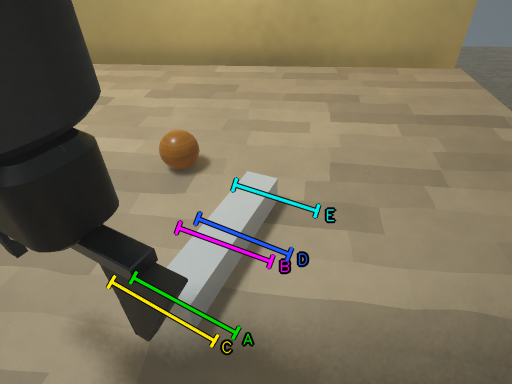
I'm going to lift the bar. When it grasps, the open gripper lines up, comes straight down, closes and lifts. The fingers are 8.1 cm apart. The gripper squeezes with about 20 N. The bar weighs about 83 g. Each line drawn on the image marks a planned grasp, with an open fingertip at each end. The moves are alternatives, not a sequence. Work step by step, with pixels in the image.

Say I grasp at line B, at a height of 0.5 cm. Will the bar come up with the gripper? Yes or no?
Open fingertips: (178, 227) and (270, 261)
Way in: clear.
The fingers overlap it by 1.9 cm from their tips.
Width at the pads: 2.8 cm
Once gripped, the pads press on it head-on.
Weight: about 83 g
Center of mass: (226, 235), 0.3 cm horizontally from the middle of where it's gripped
The pads can hold that.
Answer: Yes

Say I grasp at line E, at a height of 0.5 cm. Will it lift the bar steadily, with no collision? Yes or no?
Open fingertips: (234, 184) and (316, 210)
Way in: clear.
The fingers overlap it by 1.9 cm from their tips.
Width at the pads: 2.8 cm
Once gripped, the pads press on it head-on.
Weight: about 83 g
Center of mass: (226, 235), 6.6 cm horizontally from the middle of where it's gripped
The pads can hold that.
Answer: Yes
